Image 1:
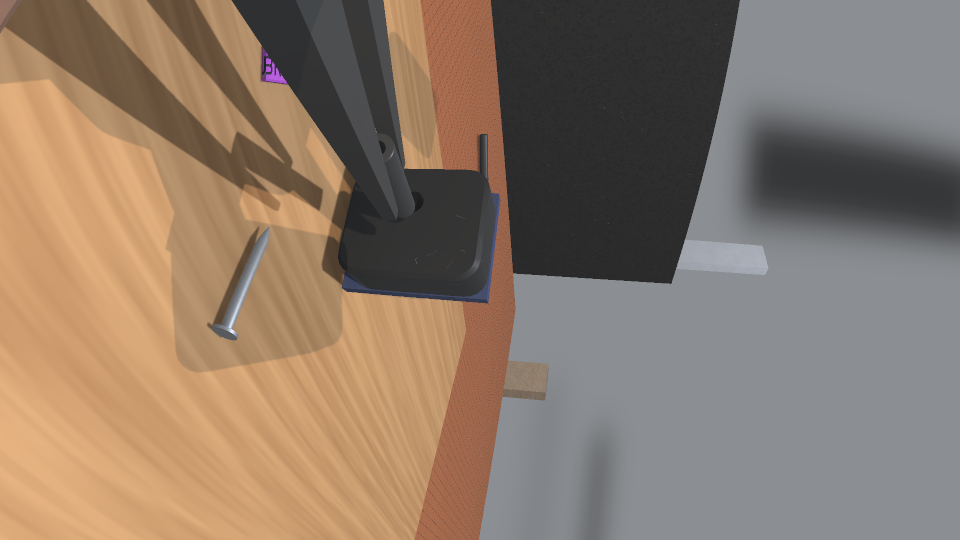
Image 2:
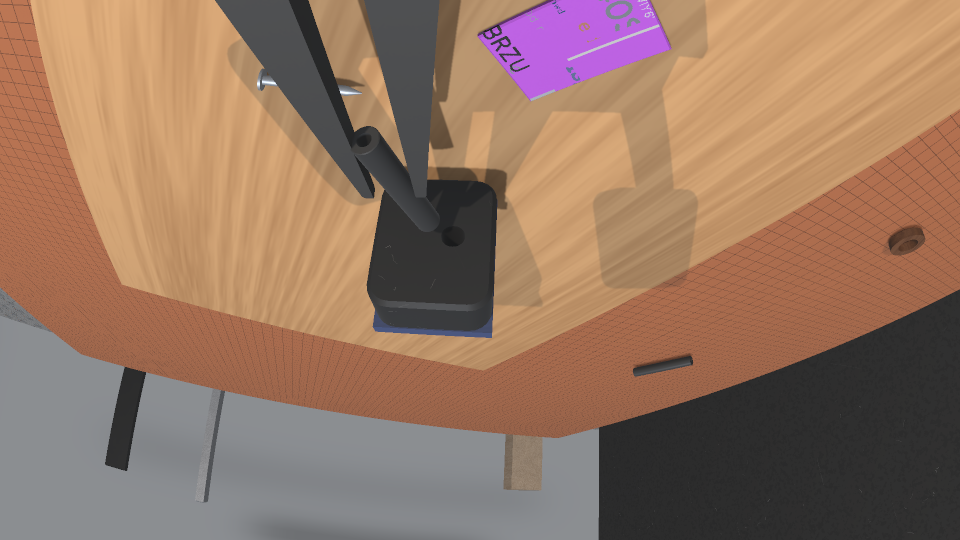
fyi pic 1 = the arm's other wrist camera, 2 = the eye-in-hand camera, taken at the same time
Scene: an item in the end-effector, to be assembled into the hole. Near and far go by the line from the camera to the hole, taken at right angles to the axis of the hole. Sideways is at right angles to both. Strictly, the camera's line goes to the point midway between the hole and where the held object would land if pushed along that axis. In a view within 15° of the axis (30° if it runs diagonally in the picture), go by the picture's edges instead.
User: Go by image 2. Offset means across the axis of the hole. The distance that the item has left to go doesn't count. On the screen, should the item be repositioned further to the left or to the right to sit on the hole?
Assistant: It should be repositioned further to the right.

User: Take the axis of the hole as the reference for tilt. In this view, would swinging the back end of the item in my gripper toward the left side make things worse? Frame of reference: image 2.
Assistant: Yes

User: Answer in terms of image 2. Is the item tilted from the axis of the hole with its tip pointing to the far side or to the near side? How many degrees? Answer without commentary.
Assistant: far side, 9.5 degrees
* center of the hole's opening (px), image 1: (412, 201)
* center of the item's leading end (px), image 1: (403, 206)
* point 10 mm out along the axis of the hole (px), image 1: (405, 189)
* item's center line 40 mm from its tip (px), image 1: (387, 170)
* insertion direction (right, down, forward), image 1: [0.15, 0.33, 0.93]
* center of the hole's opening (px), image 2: (453, 236)
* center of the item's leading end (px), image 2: (428, 220)
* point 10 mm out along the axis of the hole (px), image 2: (451, 221)
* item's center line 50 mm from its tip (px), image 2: (374, 153)
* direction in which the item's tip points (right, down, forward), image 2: [0.19, 0.27, 0.94]
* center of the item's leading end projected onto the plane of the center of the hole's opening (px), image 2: (431, 238)
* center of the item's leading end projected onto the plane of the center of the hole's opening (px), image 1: (412, 220)
